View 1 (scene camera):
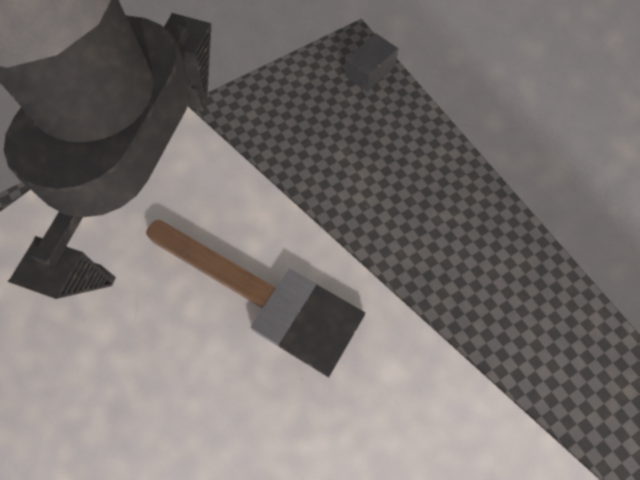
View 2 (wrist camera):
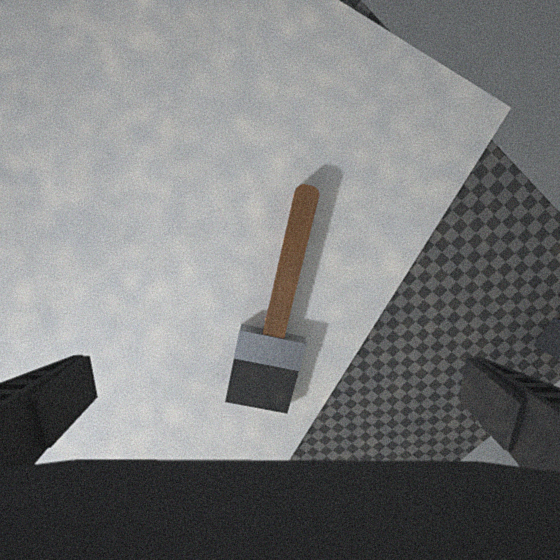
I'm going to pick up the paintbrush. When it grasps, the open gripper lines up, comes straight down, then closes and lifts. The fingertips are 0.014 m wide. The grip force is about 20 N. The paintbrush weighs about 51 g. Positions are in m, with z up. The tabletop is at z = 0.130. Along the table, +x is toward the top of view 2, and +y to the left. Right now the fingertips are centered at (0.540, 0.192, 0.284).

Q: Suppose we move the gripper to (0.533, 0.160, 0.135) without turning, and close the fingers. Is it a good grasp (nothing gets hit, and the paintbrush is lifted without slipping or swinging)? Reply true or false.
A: true

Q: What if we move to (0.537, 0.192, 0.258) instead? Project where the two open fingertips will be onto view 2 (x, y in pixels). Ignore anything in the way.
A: (137, 344) and (419, 346)

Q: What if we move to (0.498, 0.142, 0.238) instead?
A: (270, 396) and (491, 398)

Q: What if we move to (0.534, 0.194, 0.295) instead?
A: (67, 421) and (476, 423)
